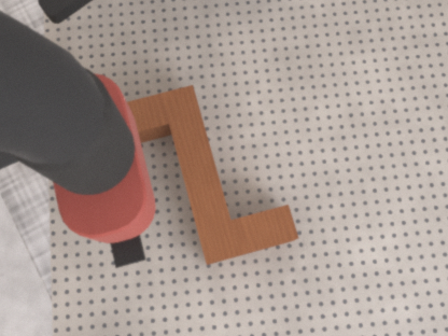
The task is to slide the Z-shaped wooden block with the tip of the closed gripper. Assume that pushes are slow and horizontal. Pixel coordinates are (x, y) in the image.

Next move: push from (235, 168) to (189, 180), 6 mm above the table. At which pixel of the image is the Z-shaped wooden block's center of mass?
(199, 174)

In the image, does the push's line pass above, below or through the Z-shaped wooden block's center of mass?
Through it

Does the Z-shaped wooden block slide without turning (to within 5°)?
Yes
